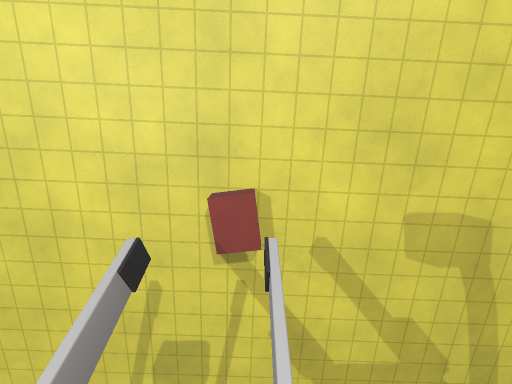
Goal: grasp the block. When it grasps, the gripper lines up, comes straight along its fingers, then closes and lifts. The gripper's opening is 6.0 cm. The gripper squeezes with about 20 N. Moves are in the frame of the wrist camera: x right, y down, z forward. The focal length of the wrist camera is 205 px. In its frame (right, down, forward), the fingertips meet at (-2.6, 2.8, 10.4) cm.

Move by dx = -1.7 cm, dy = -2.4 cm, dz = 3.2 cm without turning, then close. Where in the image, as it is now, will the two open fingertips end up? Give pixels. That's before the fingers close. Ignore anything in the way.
(146, 199) and (237, 199)

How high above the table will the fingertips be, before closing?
1.5 cm

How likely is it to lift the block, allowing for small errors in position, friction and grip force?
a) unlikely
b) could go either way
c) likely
a

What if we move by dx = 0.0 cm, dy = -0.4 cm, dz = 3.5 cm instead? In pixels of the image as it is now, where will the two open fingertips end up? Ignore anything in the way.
(173, 228) and (262, 228)

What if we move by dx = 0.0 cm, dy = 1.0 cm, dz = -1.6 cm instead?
(126, 280) and (265, 280)
